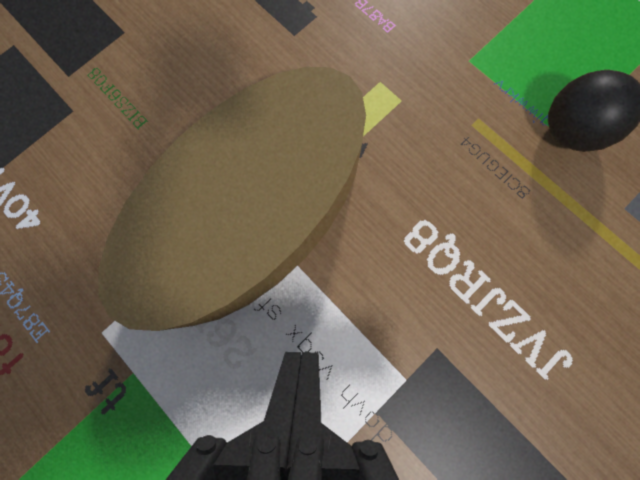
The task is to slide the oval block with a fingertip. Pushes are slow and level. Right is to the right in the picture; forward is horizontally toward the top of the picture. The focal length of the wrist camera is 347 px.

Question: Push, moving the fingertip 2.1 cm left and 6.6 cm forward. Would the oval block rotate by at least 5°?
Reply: No.

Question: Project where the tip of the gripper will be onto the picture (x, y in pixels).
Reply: [252, 201]
